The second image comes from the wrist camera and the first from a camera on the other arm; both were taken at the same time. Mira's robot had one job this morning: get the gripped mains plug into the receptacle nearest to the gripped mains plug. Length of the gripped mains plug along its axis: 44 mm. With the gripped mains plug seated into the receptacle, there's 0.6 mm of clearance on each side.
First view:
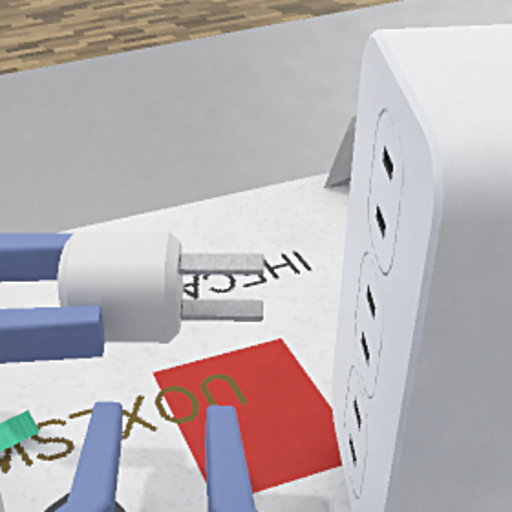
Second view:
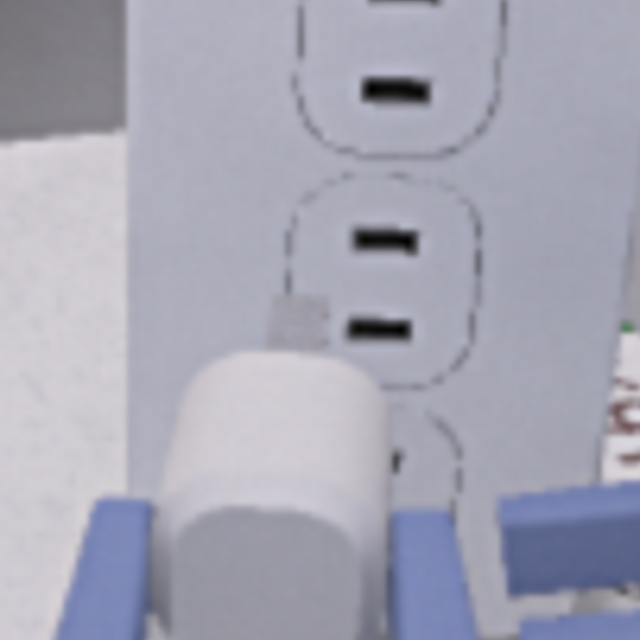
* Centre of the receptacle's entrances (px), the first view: (368, 325)
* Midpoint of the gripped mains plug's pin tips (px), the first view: (263, 287)
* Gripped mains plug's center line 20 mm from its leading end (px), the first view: (174, 287)
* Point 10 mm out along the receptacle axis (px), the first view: (320, 326)
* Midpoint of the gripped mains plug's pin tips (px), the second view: (299, 348)
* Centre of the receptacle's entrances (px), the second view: (382, 286)
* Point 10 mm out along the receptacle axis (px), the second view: (385, 326)
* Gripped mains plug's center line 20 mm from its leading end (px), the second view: (286, 445)
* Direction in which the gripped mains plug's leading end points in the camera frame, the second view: [0.09, -0.44, 0.89]
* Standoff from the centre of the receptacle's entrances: 21.4 mm
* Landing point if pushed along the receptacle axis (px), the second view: (301, 260)
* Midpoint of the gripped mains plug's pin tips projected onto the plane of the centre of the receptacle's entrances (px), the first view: (360, 285)
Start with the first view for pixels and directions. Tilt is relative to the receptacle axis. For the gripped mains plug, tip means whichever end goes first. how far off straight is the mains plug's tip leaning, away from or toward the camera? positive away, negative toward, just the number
-3°
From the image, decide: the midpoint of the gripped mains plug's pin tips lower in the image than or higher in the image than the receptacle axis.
Higher
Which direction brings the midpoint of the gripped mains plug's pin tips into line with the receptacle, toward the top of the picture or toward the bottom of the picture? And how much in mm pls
Down, 8.8 mm
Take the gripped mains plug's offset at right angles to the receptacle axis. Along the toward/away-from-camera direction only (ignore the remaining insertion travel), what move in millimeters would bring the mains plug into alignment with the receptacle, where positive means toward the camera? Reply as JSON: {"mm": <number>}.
{"mm": 6.3}
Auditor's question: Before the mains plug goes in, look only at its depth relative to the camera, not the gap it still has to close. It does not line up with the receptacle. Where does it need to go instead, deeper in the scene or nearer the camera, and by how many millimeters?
Nearer the camera, 6.3 mm
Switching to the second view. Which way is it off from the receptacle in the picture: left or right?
Left
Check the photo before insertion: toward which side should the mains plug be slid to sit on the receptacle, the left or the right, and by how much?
The right, 10.1 mm
